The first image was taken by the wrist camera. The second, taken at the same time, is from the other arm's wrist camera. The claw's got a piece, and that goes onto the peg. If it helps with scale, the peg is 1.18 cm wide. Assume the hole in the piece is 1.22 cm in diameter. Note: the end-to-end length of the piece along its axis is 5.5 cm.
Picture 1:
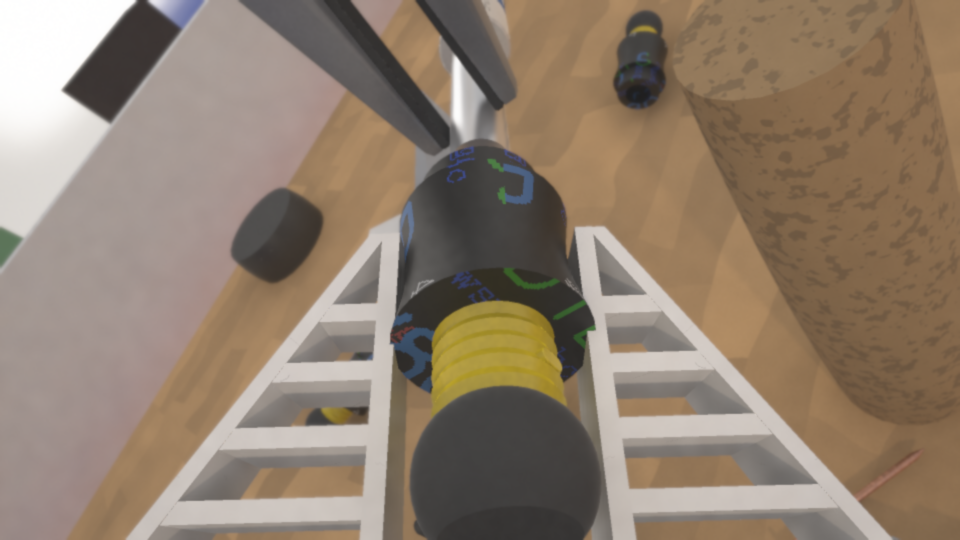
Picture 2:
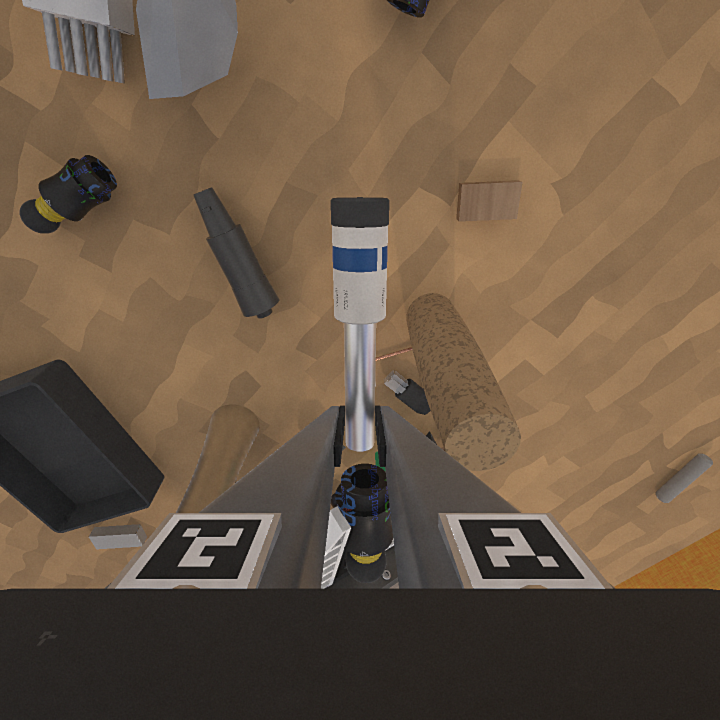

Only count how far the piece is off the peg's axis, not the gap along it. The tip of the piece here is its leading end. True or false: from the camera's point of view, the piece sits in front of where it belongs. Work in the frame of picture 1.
True
